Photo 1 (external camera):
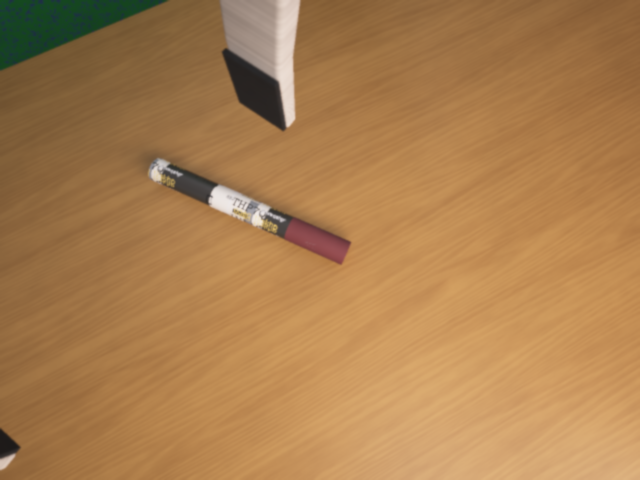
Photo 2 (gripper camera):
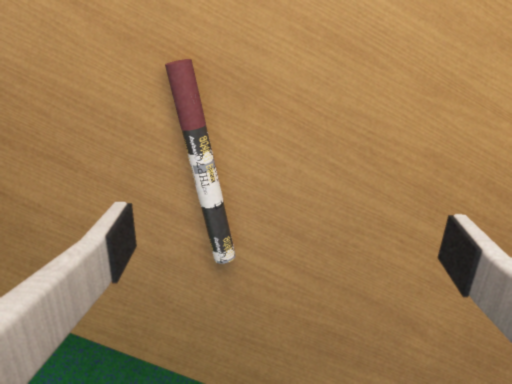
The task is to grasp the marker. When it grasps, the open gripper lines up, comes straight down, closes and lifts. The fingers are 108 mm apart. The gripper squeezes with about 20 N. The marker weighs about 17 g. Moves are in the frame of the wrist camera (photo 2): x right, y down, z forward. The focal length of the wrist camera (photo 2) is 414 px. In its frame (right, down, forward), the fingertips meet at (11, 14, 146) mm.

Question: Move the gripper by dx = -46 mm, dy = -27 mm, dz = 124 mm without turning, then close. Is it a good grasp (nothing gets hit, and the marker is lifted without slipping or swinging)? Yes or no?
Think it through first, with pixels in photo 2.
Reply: Open fingertips: (120, 167) and (285, 173)
Their height above the table: 13 mm
Way in: clear.
The fingers overlap it by 3 mm from their tips.
They meet a corner or a slope.
That's too steep for friction to hold.
Answer: No

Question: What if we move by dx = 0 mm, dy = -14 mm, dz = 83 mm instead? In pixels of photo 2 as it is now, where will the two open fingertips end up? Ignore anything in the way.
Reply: (179, 186) and (374, 194)
